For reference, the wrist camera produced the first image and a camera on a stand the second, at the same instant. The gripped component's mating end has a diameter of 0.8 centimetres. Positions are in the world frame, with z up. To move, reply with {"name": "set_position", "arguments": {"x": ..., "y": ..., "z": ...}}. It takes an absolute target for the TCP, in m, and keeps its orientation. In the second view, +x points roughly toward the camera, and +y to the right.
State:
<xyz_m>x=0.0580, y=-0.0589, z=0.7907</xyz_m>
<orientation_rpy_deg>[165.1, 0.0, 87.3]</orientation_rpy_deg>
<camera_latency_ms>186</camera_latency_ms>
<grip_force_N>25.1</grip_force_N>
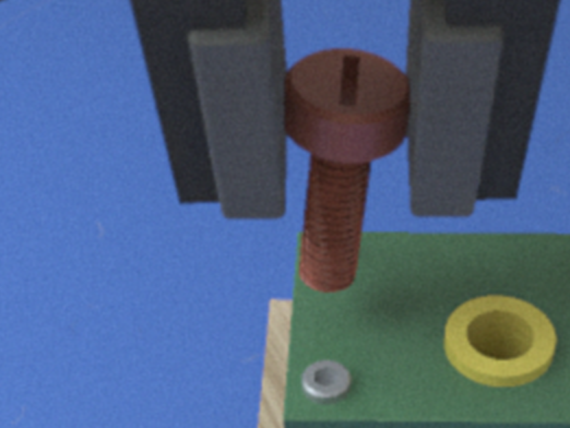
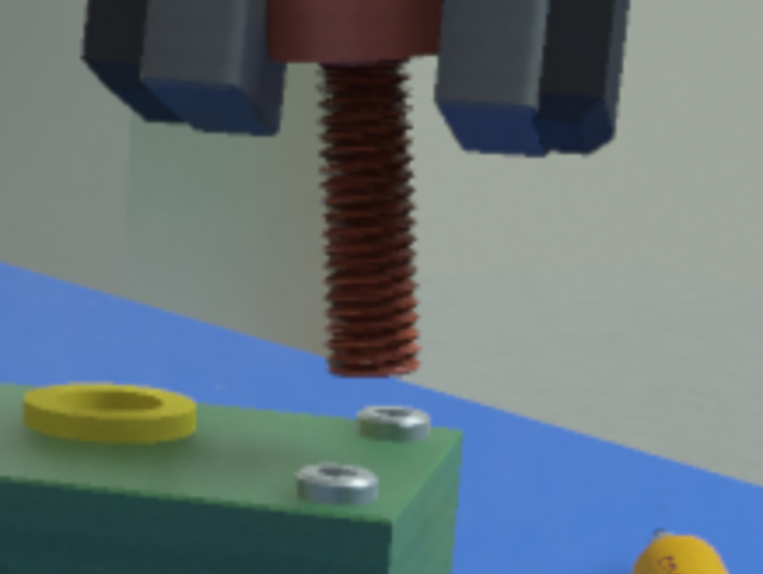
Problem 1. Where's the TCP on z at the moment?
0.7907
